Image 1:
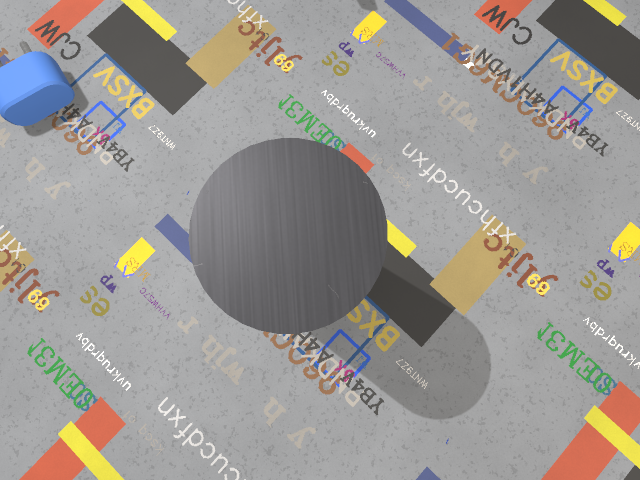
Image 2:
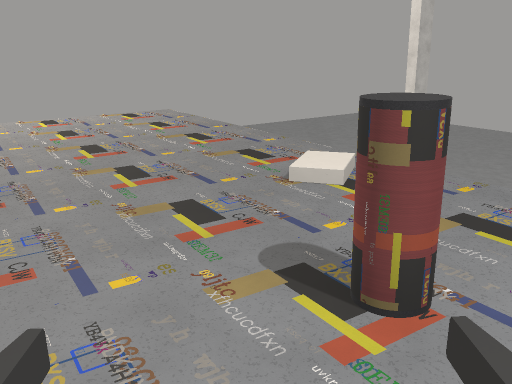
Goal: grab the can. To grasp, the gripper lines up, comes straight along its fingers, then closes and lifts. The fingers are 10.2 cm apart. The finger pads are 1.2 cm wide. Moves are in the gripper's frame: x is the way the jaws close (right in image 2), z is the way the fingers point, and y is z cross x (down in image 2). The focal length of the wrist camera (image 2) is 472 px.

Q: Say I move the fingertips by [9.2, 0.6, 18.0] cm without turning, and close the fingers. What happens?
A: It's held firmly, and lifts cleanly.

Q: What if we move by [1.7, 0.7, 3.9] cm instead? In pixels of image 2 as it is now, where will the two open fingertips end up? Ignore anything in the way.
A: [148, 294] and [448, 286]
